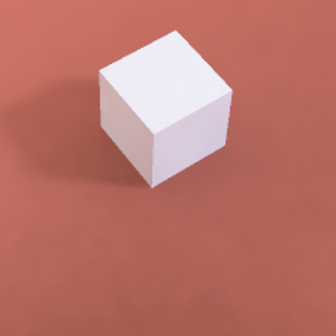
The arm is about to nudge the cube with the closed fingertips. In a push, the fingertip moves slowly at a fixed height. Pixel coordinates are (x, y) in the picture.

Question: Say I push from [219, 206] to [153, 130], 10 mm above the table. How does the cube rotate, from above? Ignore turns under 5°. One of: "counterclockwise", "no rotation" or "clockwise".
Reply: clockwise
